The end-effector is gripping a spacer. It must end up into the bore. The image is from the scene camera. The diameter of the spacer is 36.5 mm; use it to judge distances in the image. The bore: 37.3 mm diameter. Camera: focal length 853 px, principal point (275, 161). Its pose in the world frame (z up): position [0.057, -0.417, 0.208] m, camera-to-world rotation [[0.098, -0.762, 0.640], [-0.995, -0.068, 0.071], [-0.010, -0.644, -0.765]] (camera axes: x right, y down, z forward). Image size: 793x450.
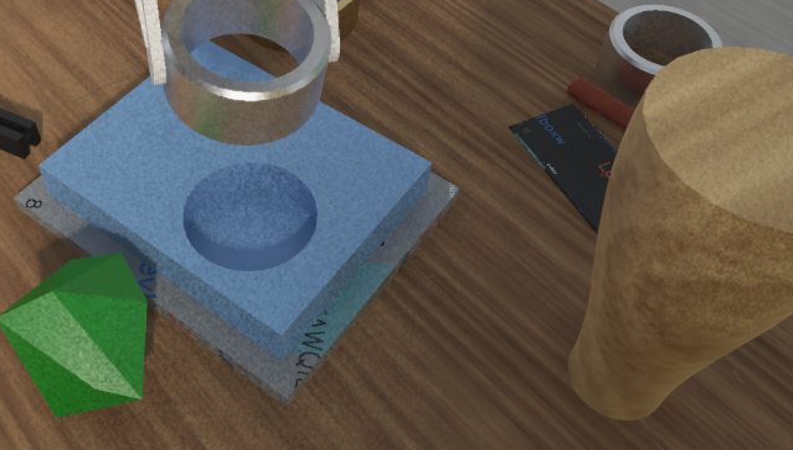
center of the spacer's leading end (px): (242, 80)
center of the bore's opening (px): (250, 214)
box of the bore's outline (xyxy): [183, 162, 317, 271]
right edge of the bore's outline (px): (317, 210)
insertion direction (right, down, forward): [0.01, 0.64, 0.77]
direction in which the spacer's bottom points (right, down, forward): [-0.09, 0.55, 0.83]
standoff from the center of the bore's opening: 52 mm
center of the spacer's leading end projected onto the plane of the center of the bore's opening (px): (250, 214)
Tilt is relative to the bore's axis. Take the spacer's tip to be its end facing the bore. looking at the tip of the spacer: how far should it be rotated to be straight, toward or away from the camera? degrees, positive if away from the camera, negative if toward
-7°
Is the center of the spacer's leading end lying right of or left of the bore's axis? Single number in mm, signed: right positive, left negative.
0
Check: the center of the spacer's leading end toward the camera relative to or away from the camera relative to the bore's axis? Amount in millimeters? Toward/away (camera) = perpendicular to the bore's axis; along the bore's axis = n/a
0 mm
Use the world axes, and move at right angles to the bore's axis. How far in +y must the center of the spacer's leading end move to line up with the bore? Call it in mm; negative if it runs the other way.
0
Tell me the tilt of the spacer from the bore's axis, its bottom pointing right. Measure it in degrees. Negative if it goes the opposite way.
-6
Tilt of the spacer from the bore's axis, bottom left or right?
left
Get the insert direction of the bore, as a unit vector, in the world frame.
[0.00, 0.00, -1.00]
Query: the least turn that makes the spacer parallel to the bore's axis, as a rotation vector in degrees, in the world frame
[-7, 6, 0]
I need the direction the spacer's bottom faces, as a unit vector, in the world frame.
[0.10, 0.11, -0.99]
